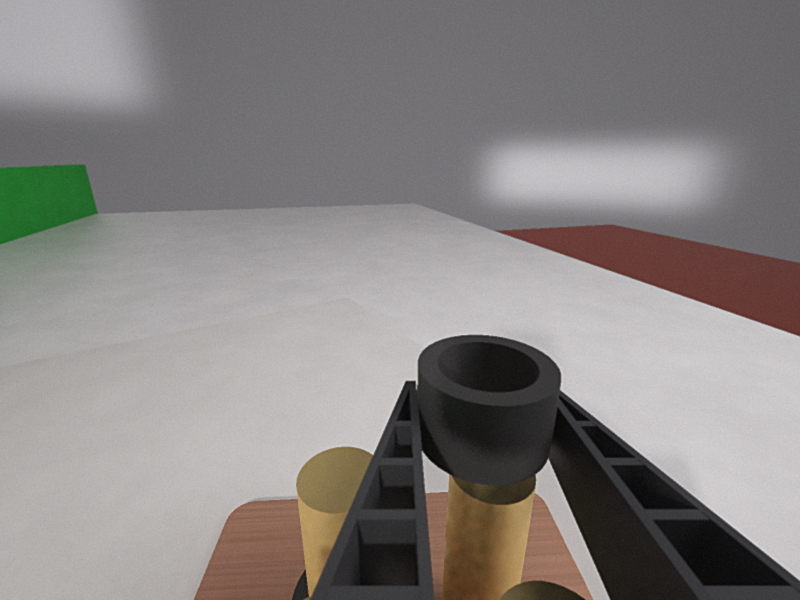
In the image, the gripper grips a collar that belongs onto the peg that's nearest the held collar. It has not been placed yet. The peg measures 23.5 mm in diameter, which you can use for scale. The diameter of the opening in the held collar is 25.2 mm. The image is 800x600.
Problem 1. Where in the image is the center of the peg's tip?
[492, 469]

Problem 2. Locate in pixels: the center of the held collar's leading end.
[480, 435]

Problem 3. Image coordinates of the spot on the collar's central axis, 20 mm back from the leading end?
[486, 370]

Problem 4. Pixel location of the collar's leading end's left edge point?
[418, 424]

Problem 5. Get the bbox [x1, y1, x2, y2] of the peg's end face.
[449, 441, 536, 505]

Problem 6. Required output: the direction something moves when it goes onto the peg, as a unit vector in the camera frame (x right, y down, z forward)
[0.00, 0.94, 0.35]

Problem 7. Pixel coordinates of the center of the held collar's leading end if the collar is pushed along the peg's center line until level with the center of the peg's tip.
[478, 467]

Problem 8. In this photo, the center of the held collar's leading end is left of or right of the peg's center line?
Left

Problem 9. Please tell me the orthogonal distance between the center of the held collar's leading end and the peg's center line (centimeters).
0.4 cm
